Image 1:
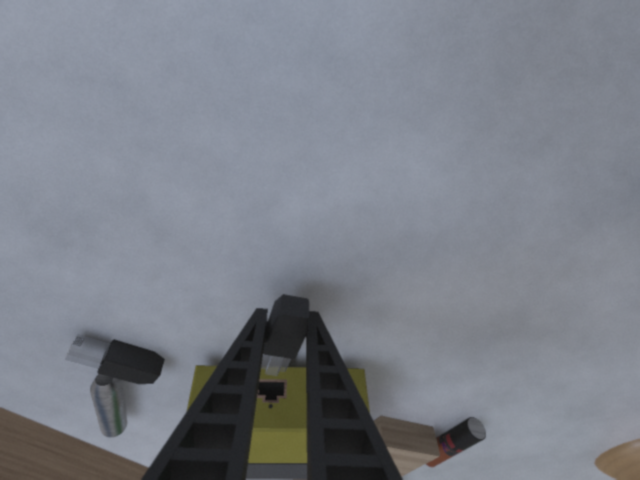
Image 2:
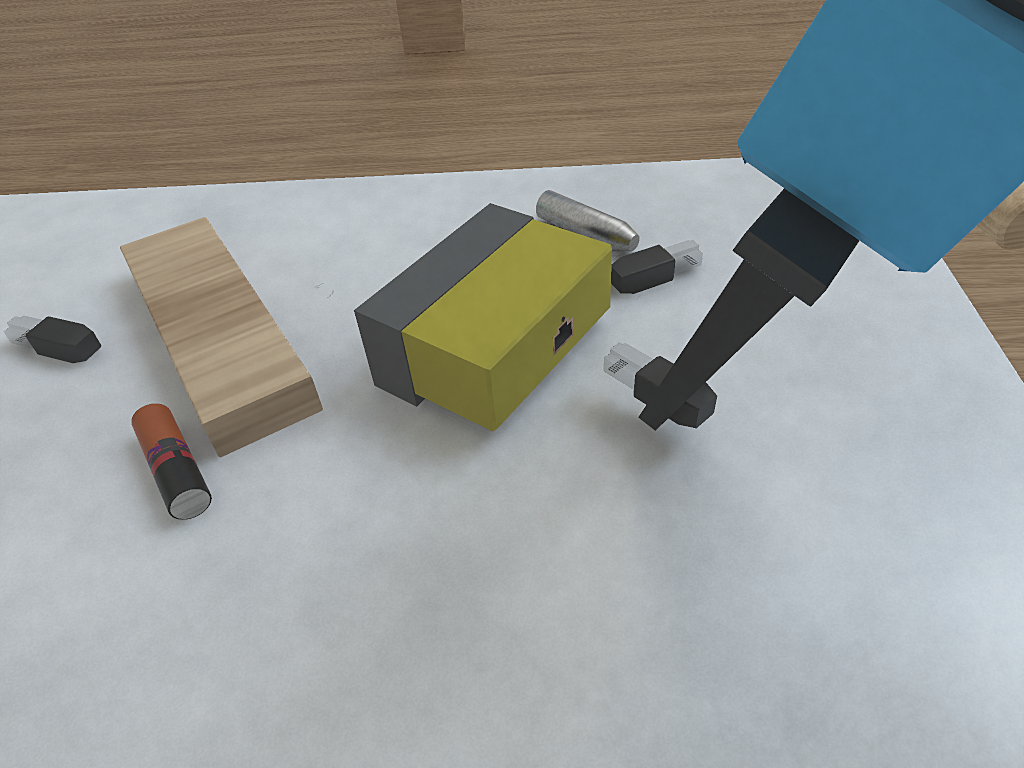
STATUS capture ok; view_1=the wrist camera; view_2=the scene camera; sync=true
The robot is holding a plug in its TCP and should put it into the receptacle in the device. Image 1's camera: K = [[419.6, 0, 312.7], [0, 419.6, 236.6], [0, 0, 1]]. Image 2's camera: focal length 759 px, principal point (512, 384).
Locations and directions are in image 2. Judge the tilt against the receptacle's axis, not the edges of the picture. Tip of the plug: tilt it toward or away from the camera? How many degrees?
Toward, 7°
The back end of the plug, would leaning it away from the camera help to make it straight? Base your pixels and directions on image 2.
Yes
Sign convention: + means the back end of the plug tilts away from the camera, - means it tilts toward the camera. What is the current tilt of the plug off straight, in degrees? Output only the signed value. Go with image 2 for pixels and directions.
-7
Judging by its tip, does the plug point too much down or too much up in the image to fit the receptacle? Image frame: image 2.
up
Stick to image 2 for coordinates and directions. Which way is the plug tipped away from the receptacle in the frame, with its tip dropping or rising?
rising
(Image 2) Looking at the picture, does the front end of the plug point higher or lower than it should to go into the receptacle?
higher
